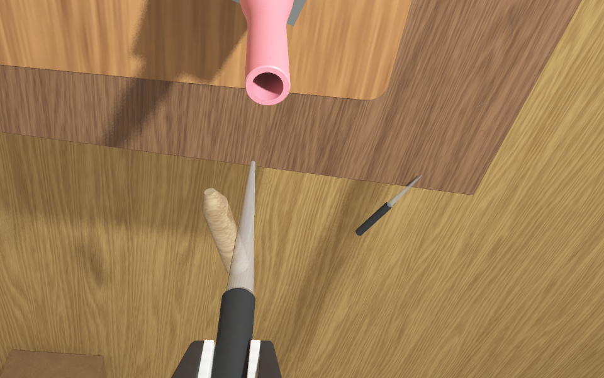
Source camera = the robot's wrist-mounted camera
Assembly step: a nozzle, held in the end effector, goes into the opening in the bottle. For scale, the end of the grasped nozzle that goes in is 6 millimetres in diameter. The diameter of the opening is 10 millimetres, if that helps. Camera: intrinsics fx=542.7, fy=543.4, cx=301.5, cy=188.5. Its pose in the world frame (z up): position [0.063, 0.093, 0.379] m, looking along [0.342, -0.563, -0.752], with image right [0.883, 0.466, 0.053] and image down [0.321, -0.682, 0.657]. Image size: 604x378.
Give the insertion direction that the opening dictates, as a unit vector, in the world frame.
[0.00, 0.00, -1.00]
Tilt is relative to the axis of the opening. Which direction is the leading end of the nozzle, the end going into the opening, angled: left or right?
right
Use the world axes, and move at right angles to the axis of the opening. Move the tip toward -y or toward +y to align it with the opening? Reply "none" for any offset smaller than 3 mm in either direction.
+y
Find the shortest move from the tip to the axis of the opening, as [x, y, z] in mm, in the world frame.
[2.7, 4.0, 0.0]
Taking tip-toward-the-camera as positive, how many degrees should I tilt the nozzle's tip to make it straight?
-5 degrees
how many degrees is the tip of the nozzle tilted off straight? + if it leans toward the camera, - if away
+5°
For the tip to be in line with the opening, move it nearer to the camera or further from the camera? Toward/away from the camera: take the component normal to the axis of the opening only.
nearer
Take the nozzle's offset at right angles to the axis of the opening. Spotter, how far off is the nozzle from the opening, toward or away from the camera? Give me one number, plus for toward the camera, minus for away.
-2.5 mm
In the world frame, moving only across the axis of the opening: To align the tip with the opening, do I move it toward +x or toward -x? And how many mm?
+x, 2.7 mm
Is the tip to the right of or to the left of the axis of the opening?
left
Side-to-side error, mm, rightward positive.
-4.1 mm
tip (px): (252, 162)
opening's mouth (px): (267, 86)
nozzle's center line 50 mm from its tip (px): (235, 332)
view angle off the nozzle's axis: 44°
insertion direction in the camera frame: [-0.05, -0.66, 0.75]
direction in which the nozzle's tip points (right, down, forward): [0.01, -0.72, 0.69]
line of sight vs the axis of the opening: 30°
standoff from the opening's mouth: 35.0 mm
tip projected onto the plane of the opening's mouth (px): (254, 93)
